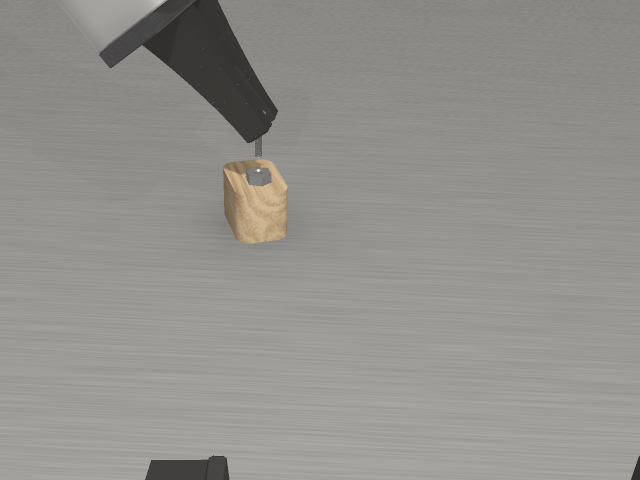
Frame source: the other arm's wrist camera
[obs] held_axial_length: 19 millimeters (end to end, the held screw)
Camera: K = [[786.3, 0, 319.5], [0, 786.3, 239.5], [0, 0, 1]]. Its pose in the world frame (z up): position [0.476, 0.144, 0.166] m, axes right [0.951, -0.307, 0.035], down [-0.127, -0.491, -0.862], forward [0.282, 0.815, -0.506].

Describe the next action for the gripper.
It's lined up and straight, so slide it straight in.

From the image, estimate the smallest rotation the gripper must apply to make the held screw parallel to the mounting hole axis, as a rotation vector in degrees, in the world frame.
[0, 0, 0]

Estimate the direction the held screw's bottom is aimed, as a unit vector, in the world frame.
[0.00, 0.00, -1.00]

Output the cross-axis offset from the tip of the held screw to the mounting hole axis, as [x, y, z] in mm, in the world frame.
[0.0, 0.0, 0.0]
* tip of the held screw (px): (258, 156)
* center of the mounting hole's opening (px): (258, 171)
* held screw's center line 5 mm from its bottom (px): (258, 144)
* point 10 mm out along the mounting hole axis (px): (258, 149)
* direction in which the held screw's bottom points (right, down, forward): [-0.03, 0.86, 0.51]
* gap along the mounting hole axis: 7 mm
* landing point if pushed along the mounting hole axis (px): (258, 171)
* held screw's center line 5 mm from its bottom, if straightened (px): (258, 144)
